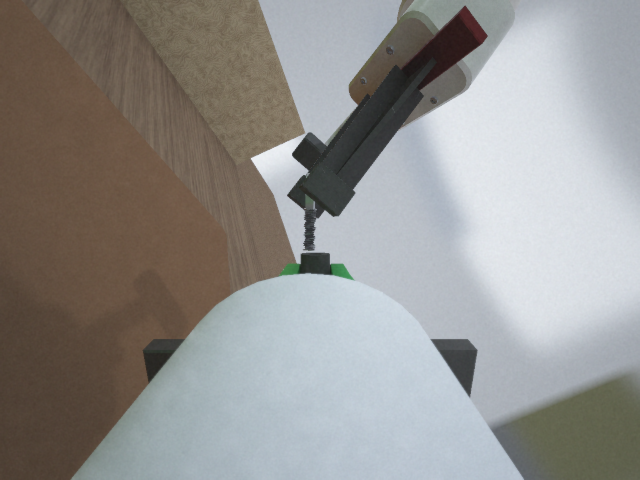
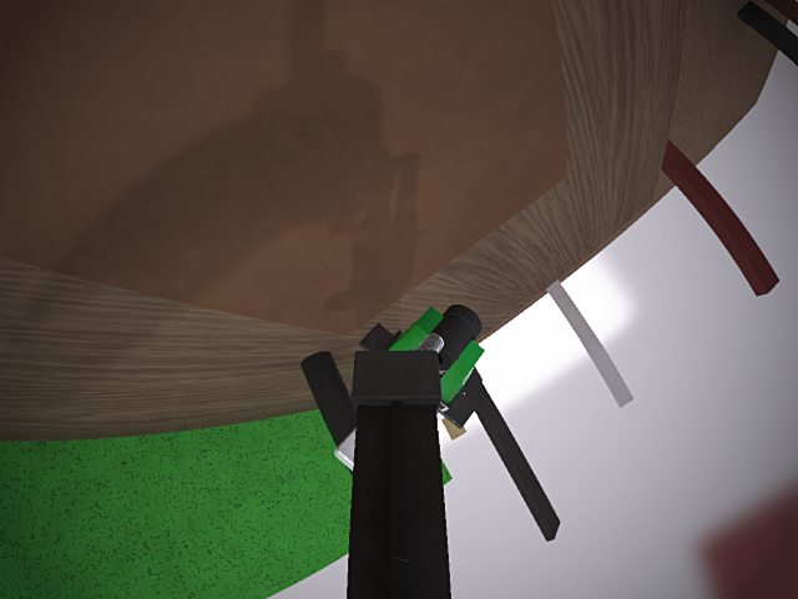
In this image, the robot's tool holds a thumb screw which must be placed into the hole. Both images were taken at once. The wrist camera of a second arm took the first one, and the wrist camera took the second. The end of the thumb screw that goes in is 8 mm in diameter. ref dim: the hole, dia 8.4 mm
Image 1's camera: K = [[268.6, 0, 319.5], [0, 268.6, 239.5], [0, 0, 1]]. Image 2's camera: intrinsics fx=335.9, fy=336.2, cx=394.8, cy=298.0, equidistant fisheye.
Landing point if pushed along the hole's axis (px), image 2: x=436, y=338
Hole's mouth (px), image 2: x=434, y=356
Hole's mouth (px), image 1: x=315, y=253
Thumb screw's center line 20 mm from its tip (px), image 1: x=310, y=217
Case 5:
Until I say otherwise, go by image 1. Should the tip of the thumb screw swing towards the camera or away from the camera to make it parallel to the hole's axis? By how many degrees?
2 degrees away
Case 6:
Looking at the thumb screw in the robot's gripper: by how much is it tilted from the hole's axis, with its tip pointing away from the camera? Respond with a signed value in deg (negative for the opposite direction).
-2
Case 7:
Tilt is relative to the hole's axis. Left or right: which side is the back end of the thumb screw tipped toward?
Right
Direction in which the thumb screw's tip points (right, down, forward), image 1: [-0.03, 1.00, 0.01]
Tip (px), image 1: x=309, y=250
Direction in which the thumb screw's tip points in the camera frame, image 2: [0.57, -0.56, 0.59]
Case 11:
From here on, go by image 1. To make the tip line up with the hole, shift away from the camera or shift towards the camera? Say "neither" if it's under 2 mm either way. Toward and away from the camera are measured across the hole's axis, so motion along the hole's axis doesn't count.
Towards
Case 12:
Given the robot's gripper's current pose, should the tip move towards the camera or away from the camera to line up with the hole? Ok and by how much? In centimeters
1.20 cm towards
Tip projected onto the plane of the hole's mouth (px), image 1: x=309, y=251
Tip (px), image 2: x=435, y=340
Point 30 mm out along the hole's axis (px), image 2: x=392, y=406
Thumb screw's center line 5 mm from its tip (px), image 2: x=429, y=348
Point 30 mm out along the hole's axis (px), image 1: x=315, y=199
